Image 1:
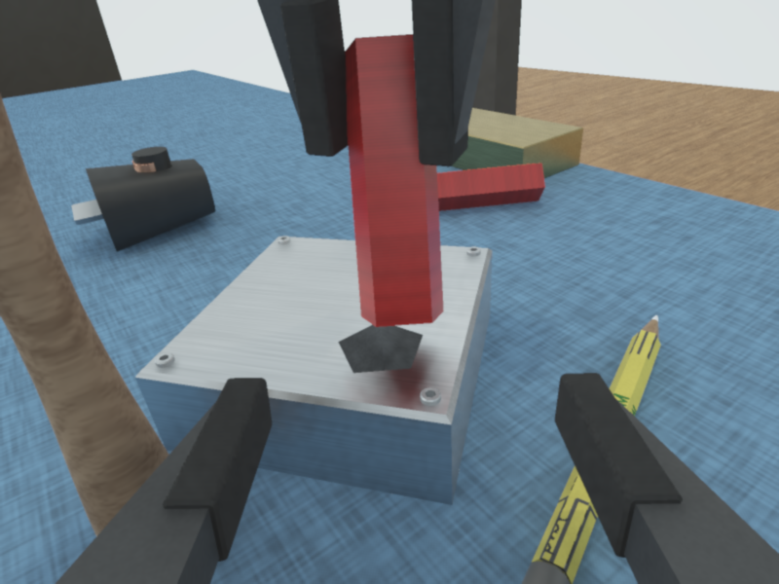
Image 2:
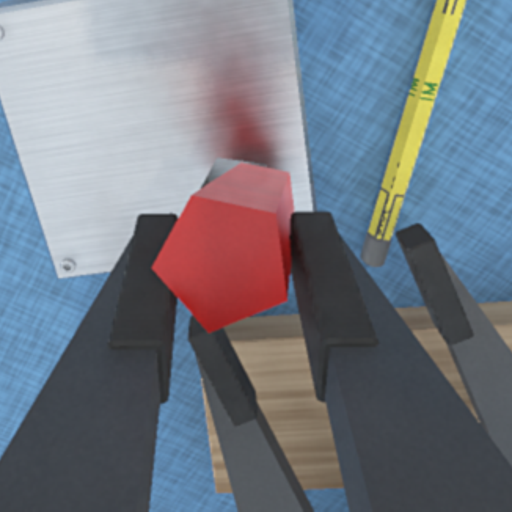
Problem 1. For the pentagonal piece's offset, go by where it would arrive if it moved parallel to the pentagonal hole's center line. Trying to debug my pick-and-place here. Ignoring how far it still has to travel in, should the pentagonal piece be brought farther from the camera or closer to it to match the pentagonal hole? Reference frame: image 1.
Farther
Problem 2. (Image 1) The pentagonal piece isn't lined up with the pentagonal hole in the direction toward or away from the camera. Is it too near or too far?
Too near
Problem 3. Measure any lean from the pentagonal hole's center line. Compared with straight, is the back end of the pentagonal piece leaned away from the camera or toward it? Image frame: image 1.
Away from the camera
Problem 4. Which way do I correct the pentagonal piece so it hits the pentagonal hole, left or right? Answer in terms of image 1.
left
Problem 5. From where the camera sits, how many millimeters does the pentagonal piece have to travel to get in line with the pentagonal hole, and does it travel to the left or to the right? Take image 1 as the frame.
6 mm, to the left
